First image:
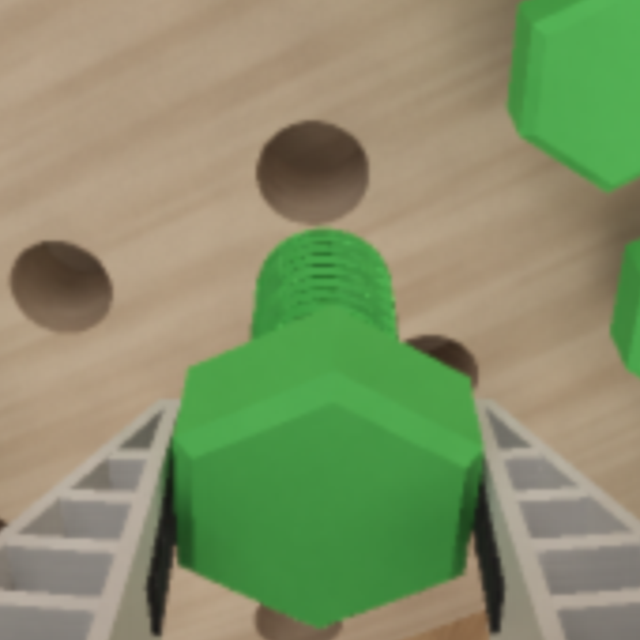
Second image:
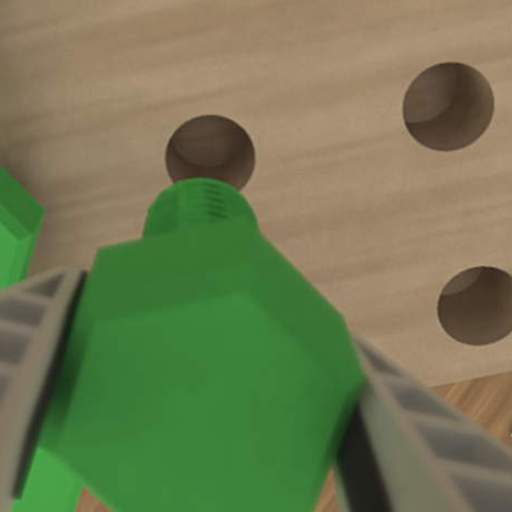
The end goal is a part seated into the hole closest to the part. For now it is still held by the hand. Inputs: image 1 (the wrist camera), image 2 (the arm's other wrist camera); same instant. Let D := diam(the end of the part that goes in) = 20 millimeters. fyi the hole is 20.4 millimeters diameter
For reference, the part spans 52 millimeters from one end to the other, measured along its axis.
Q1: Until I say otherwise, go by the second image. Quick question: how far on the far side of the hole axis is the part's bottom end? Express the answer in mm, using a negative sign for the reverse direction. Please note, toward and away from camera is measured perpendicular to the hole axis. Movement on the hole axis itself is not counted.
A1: -0.3
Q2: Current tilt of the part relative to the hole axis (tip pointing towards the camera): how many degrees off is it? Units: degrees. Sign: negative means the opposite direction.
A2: 0
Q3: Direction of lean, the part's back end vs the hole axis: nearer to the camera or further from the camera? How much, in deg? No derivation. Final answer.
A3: 0 deg
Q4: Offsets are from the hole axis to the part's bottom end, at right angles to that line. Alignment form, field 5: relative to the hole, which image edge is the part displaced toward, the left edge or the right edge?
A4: Left edge
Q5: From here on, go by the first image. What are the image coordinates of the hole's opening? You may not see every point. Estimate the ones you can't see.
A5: [312, 174]
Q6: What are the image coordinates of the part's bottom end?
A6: [324, 286]
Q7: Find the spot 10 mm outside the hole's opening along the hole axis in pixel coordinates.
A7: [312, 196]
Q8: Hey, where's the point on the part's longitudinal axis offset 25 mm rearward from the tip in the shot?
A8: [324, 381]
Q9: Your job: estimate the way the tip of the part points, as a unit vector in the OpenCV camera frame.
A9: [-0.01, -0.27, 0.96]
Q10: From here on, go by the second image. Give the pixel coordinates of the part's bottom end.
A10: [201, 230]
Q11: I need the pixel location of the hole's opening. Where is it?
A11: [210, 158]
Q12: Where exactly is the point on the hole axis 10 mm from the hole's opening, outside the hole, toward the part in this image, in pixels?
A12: [210, 172]
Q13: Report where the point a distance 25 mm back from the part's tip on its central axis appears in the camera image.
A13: [200, 300]
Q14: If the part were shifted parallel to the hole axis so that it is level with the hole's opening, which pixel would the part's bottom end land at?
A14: [201, 157]
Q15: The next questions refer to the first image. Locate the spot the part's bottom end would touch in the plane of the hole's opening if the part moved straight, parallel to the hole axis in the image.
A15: [323, 173]
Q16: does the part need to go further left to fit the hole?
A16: yes
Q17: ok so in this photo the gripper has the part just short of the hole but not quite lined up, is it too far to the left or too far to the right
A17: too far to the right
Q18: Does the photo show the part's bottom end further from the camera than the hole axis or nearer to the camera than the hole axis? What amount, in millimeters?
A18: 0.2 mm nearer
